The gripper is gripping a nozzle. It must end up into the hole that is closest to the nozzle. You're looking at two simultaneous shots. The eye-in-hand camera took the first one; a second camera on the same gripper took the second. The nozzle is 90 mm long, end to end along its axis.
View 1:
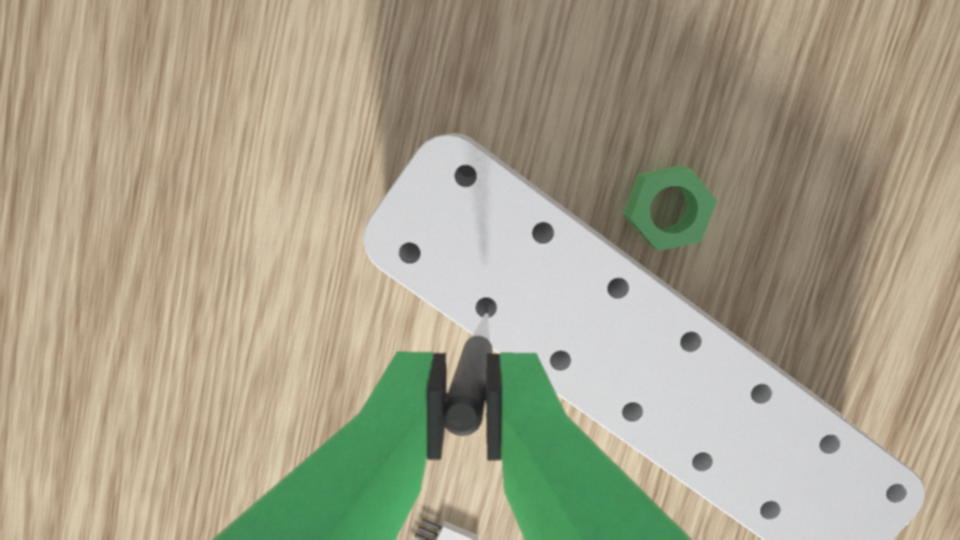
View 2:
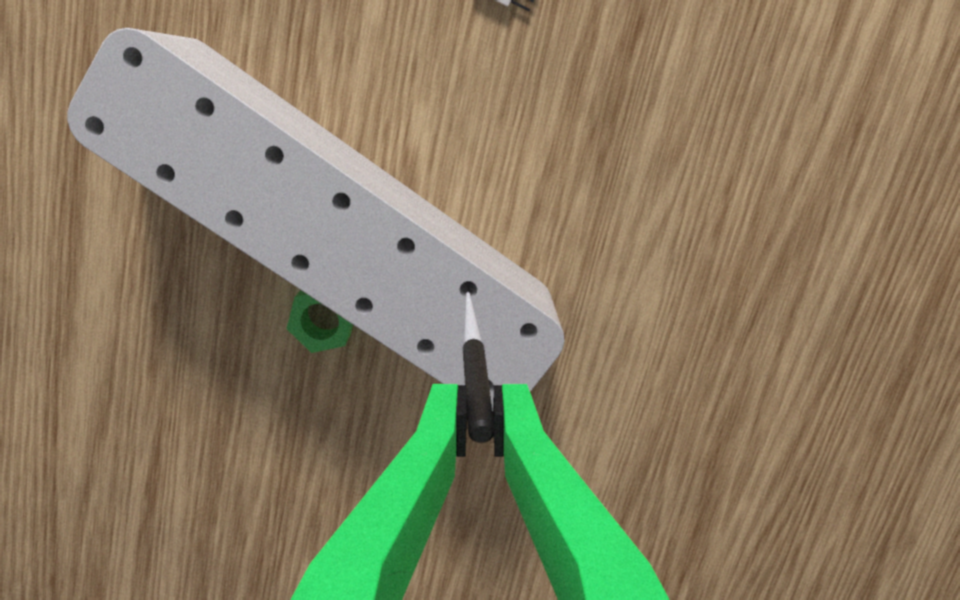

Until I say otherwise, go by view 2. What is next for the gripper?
Swing the nozzle's back end 3° left and 5° closer to the camera, pivoting on its leading end. Then guide it straight in.
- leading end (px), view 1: [486, 315]
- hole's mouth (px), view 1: [486, 307]
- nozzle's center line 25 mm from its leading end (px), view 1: [482, 332]
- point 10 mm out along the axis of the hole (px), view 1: [486, 316]
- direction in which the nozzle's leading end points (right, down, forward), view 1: [0.06, -0.10, 0.99]
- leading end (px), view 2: [468, 293]
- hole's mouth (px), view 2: [468, 289]
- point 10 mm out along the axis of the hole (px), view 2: [468, 297]
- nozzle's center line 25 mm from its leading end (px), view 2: [470, 322]
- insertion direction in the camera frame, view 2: [0.00, -0.28, 0.96]
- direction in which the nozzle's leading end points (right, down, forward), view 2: [-0.05, -0.38, 0.93]
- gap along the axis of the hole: 7.0 mm
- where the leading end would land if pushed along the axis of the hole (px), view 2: [468, 288]
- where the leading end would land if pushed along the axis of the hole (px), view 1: [486, 308]
